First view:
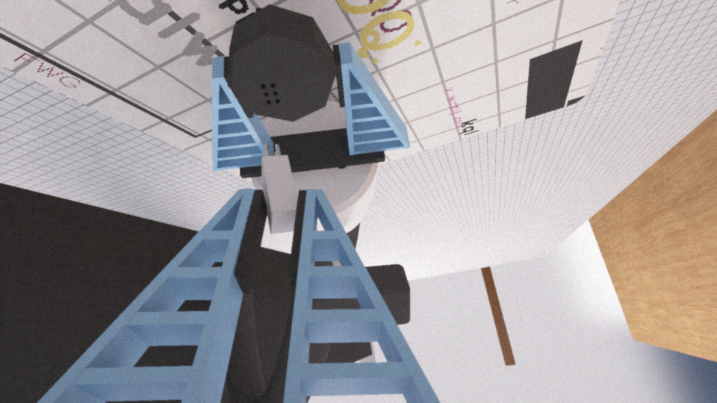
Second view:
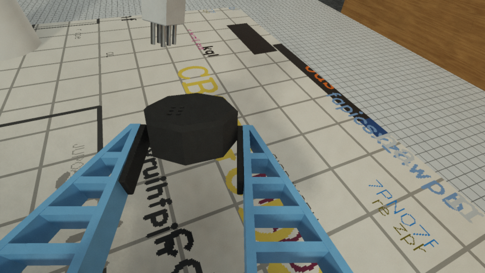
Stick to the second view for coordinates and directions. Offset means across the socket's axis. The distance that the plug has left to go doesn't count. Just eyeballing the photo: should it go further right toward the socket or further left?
It should go further right.

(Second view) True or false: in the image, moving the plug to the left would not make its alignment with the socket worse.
False

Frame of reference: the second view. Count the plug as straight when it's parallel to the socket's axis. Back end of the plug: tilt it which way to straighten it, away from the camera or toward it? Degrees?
Away from the camera, 5°

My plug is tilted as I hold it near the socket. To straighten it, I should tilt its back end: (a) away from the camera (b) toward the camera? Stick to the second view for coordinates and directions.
a

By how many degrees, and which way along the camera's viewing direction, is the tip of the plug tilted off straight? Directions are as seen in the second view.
5° away from the camera

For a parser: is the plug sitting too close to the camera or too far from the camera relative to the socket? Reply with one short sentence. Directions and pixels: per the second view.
It is too close to the camera.

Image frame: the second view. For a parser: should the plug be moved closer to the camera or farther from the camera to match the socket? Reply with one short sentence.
It should be moved farther from the camera.

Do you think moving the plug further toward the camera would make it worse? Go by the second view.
Yes

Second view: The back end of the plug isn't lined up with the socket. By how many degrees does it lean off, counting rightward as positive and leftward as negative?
+9°

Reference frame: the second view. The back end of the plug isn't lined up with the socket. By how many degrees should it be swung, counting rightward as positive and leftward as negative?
-9°

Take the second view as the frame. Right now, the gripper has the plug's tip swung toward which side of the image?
Left
